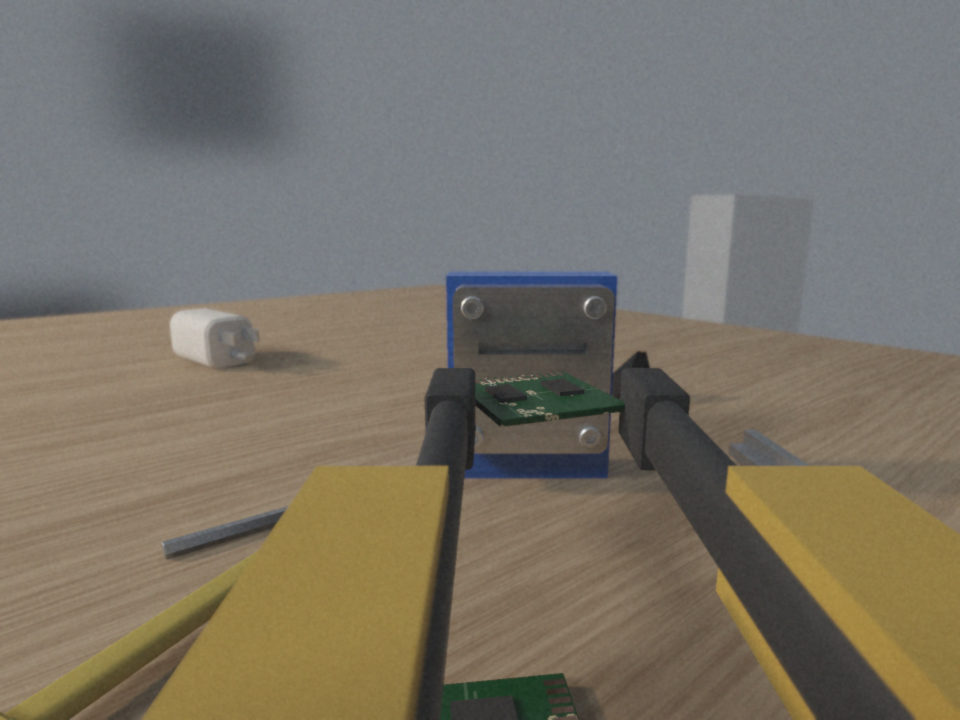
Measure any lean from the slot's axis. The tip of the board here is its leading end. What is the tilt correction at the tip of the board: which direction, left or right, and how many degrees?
Right, 21°
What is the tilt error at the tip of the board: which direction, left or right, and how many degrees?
Left, 21°
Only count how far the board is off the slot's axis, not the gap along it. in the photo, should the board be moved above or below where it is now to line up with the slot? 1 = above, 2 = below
1
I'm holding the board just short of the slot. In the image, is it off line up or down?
down
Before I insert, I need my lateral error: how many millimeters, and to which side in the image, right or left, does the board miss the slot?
7.2 mm, left
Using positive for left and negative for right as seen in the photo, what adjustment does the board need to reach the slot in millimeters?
-7.2 mm
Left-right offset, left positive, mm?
7.2 mm
